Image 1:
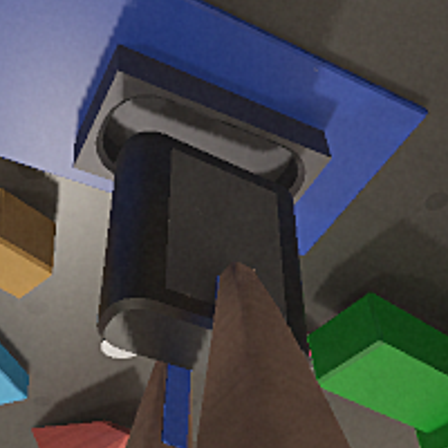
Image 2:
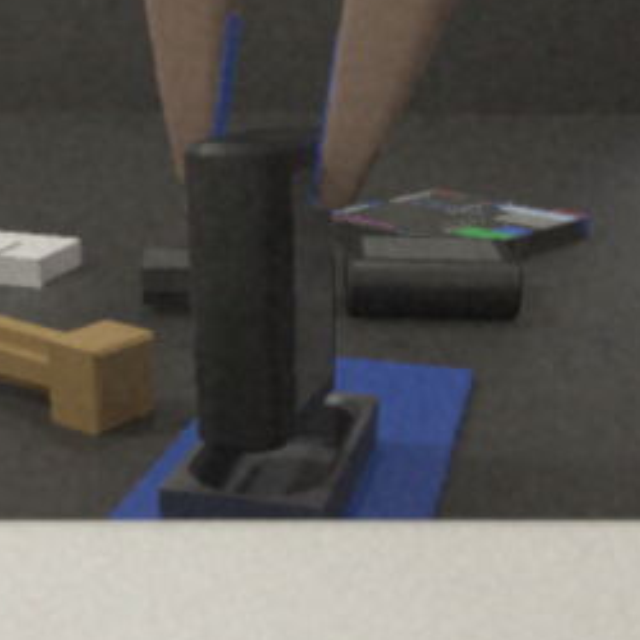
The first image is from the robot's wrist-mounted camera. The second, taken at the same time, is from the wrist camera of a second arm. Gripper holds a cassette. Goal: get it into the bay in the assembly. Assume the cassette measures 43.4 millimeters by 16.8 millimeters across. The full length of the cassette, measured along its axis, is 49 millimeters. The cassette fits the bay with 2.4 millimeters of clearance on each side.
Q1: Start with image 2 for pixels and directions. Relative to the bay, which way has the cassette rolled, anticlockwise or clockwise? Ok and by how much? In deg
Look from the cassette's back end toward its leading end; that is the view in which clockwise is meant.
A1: 1° clockwise
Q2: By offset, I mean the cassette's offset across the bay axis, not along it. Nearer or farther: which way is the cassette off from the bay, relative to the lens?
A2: Nearer
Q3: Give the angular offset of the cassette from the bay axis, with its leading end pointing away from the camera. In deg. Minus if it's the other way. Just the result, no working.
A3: -4
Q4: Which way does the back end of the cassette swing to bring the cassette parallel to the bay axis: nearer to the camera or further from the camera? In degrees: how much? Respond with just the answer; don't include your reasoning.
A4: 4° nearer
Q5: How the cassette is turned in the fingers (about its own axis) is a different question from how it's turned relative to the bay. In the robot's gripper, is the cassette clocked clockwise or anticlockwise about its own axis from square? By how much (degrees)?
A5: 2° anticlockwise
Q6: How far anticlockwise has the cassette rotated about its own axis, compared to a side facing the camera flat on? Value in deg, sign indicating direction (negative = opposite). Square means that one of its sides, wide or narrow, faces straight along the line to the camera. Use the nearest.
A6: -16
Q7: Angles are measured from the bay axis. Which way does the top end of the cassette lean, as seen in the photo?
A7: Left
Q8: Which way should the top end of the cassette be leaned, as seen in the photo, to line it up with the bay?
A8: Right
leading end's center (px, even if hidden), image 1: (207, 181)
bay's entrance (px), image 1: (204, 163)
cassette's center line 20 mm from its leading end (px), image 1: (207, 244)
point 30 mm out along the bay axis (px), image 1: (215, 256)
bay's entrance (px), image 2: (279, 437)
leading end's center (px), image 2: (271, 416)
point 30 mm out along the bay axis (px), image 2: (282, 275)
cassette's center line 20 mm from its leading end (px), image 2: (268, 307)
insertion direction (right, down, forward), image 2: [-0.02, 0.90, 0.44]
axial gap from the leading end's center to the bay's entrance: 0.0043 m
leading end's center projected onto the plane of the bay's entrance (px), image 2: (270, 438)
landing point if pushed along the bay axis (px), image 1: (206, 169)
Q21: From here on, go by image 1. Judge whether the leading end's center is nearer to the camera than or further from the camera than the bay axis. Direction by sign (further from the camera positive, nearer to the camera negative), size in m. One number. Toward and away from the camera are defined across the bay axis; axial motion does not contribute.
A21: 0.0018
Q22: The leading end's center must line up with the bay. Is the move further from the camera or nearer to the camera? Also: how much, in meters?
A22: 0.0018 m nearer
